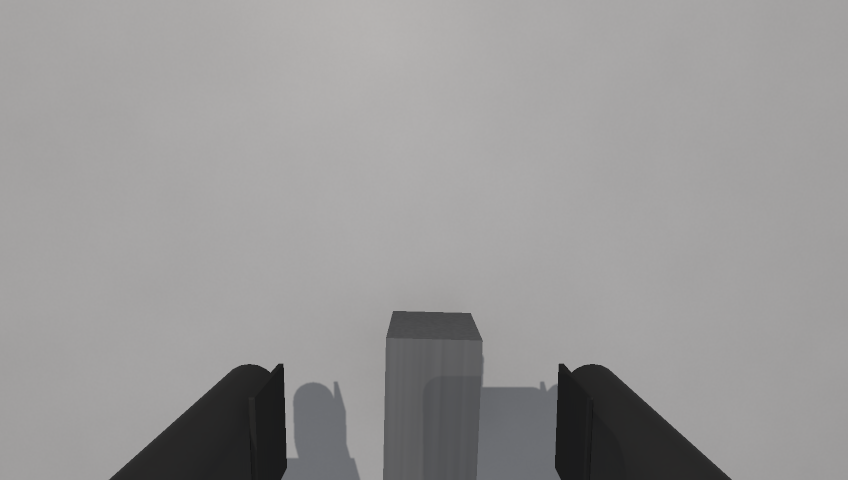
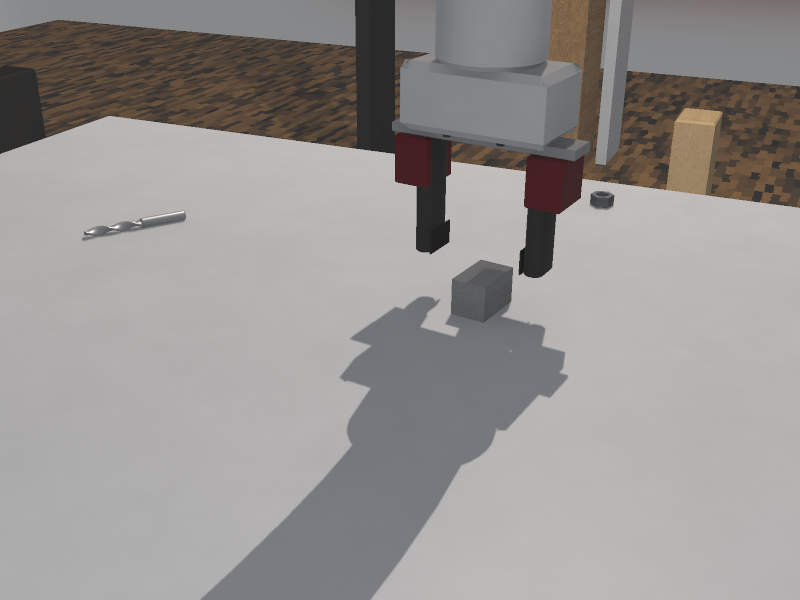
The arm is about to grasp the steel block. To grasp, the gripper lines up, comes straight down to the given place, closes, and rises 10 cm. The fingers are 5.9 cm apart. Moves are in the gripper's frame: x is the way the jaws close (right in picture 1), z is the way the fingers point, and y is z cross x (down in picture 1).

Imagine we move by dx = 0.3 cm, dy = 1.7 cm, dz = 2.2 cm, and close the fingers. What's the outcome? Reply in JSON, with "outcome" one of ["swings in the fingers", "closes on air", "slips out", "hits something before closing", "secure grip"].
{"outcome": "secure grip"}
